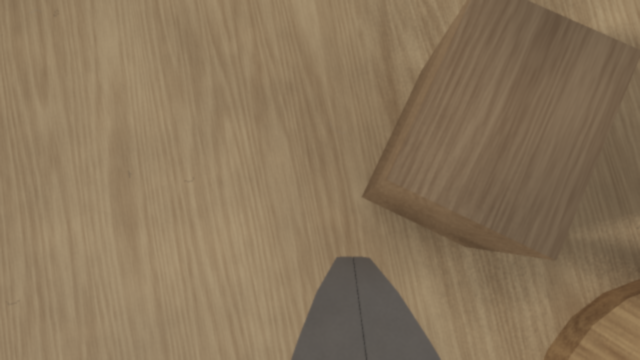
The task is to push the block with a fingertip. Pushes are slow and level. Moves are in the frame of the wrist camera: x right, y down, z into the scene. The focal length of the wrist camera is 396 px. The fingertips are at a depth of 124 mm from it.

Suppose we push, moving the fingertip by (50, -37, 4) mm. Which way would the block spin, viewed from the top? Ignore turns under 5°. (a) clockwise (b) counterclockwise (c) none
b

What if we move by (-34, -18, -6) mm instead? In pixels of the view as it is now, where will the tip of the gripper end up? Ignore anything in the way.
(240, 209)

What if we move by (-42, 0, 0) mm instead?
(219, 264)
